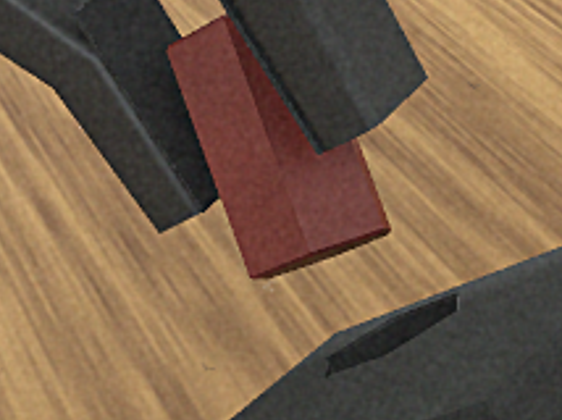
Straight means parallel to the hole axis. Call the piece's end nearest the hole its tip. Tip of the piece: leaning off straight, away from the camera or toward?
Toward
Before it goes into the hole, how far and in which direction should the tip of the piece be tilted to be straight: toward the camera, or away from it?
10° away from the camera
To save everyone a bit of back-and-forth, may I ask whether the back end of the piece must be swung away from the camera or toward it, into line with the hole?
Toward
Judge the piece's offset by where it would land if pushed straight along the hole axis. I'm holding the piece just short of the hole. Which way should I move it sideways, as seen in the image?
Right.
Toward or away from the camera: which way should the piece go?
Toward the camera
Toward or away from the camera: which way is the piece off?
Away from the camera
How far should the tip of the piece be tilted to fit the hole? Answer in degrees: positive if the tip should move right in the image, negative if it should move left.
+9°
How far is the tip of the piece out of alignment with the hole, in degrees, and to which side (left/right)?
9 degrees, left
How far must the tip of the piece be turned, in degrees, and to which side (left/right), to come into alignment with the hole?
9 degrees, right
